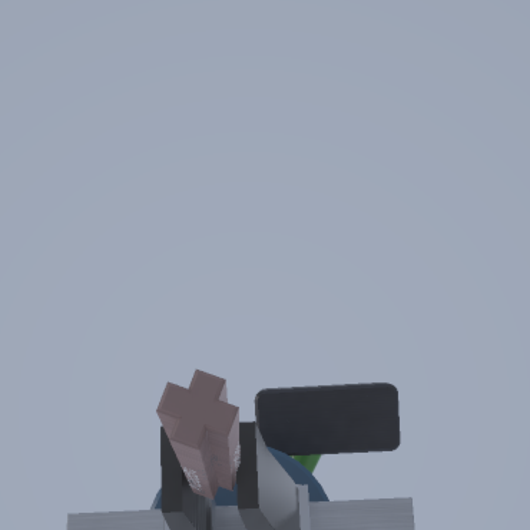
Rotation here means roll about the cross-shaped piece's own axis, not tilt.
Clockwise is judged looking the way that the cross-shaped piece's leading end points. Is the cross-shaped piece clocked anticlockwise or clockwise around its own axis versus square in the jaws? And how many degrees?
anticlockwise, 22°
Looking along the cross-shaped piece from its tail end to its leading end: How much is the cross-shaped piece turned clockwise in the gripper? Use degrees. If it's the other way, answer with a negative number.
-22
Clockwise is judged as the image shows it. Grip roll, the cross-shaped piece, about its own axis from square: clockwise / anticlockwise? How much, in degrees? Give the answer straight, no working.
clockwise, 22°
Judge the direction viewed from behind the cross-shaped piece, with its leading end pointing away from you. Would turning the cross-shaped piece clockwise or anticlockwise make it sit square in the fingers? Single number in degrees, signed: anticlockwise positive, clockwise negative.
-22
